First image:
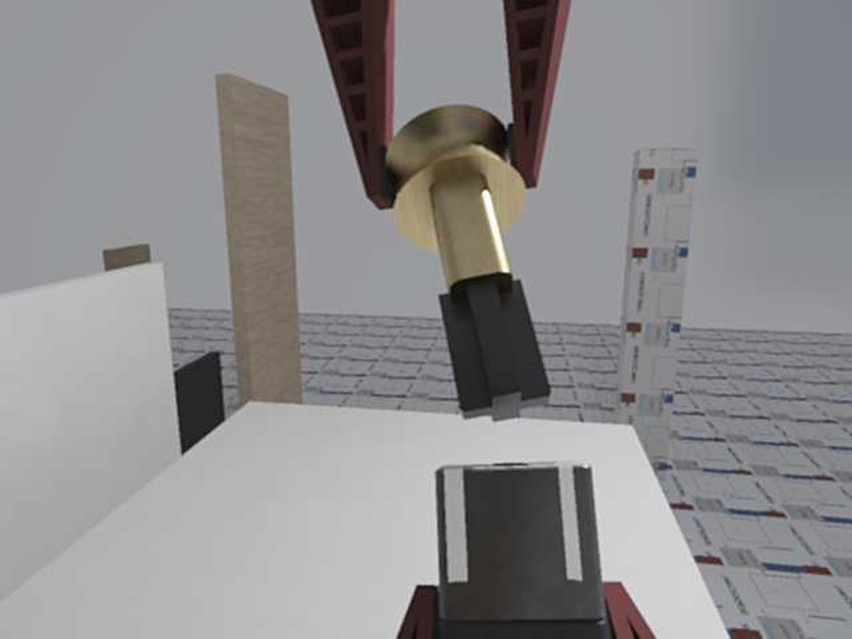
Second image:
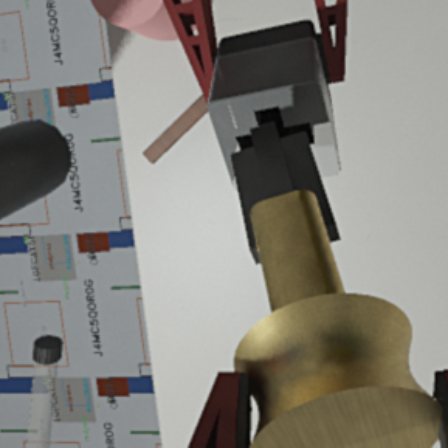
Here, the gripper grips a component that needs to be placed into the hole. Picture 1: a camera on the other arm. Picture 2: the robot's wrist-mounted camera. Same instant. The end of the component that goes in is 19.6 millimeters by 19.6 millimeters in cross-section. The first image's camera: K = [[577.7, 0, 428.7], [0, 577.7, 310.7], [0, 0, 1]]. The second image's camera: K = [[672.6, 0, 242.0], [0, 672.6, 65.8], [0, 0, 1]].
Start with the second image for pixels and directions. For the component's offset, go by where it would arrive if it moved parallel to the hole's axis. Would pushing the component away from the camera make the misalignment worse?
No
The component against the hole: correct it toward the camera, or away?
away
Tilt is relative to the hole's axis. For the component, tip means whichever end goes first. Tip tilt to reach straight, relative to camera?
11° away from the camera.
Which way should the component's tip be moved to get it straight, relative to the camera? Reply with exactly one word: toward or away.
away
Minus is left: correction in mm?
1.2 mm
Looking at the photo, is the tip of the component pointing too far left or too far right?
It's pointing too far left.
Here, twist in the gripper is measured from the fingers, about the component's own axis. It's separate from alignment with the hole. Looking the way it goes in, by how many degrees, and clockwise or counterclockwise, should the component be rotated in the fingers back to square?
It should be rotated 10° clockwise back to square.
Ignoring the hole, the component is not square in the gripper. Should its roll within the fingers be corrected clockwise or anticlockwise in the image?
Clockwise
